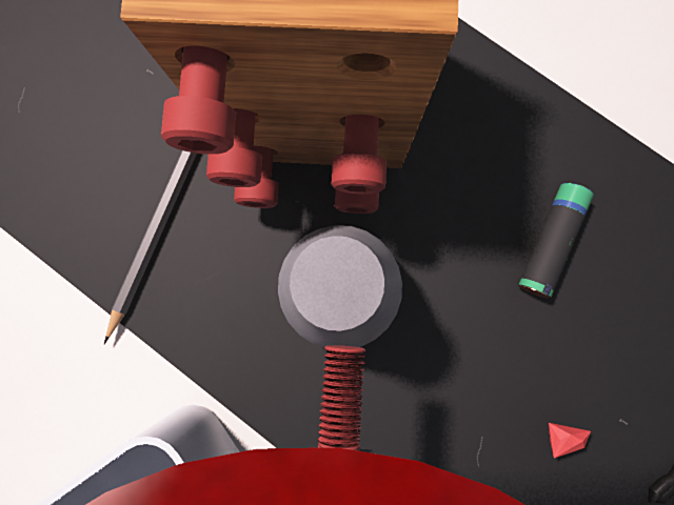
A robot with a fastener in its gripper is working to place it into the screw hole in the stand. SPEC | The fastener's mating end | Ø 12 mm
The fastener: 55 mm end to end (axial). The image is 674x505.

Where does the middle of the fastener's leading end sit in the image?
(345,347)
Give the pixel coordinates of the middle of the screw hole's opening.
(366,67)
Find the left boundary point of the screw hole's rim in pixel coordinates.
(342,66)
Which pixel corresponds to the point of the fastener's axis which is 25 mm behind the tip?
(339,437)
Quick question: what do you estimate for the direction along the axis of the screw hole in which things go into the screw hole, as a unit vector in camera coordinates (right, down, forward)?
[0.06, -0.99, 0.09]
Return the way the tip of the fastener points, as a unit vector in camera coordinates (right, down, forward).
[0.07, -0.99, 0.11]
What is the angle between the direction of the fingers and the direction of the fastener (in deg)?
87°
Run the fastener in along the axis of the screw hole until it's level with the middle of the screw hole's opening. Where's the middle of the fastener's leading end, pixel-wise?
(360,93)
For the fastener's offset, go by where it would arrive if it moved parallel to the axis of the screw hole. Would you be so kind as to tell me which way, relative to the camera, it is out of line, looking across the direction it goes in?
Away from the camera
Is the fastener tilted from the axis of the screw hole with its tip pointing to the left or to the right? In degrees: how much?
0°
